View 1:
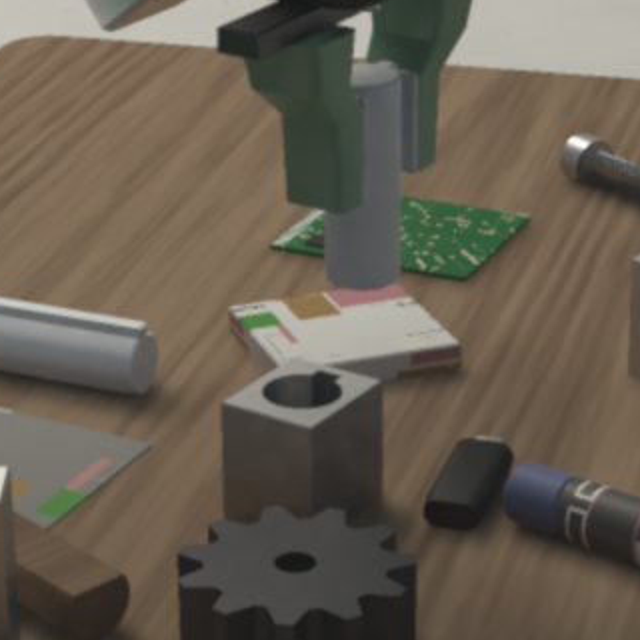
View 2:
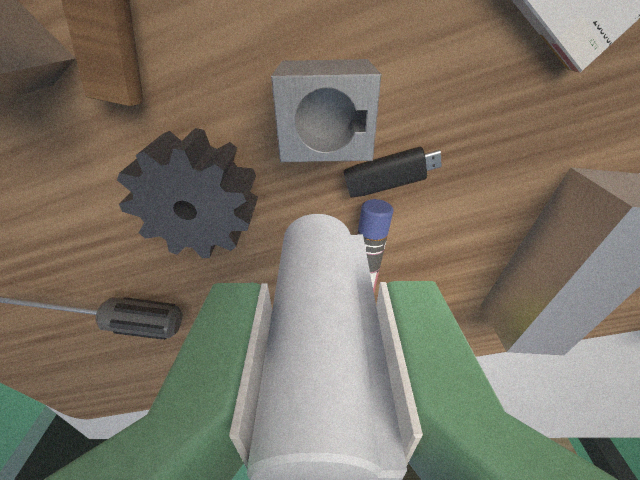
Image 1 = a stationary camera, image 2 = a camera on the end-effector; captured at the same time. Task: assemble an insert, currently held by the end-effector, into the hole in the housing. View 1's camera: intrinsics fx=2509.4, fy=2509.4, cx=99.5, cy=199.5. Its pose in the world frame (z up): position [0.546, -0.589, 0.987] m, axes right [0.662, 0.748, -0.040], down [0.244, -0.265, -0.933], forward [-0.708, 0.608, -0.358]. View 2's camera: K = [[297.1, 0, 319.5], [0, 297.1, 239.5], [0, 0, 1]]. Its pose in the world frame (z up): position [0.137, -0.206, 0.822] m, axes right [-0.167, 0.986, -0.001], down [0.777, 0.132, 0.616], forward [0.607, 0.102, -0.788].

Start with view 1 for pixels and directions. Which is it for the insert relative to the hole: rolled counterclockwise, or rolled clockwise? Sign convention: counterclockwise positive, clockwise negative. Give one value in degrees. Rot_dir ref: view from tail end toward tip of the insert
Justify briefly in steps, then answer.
Across its tip, its midline runs from (333, 270) to (392, 284)
Matched to the hole, that would run from (333, 270) to (392, 284)
So it's rolled about 0°
Answer: 0
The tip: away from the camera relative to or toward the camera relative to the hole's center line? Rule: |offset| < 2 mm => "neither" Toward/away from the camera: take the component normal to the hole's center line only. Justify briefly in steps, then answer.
View 1: tip at (362, 277), hole at (302, 391)
View 2: tip at (317, 240), hole at (326, 122)
Let g be the gap along the axis, d the offset away from view 1's camera, and s the offset to the right in view 1
s ≈ 14.2 mm
In view 1 it looks 26.0 mm out along the axis: 0.9 g + 0.43 d - 0.01 s = 26.0
In view 2 it looks -3.8 mm across the axis (right is positive): 0.86 d + 0.5 s = -3.8
Solving: g = 35.1 mm, d = -12.7 mm
Answer: toward
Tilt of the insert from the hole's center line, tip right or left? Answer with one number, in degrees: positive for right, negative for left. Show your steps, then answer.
Tip at (362, 277)
30 mm back along its center line: (362, 154)
If it were straight, that would be at (362, 154)
The difference has a component of 0.0 px right
At about 4.47 px/mm, that's 0.0 / 4.47 = 0.0 mm
Its tail end leans asin(0.0 / 30) = 0° that way
Answer: 0
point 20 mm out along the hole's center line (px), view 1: (301, 314)
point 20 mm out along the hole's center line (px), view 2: (327, 146)
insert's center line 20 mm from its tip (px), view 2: (316, 302)
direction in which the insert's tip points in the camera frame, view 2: [0.00, -0.62, 0.79]
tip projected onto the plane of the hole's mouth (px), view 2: (318, 178)
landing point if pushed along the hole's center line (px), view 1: (362, 414)
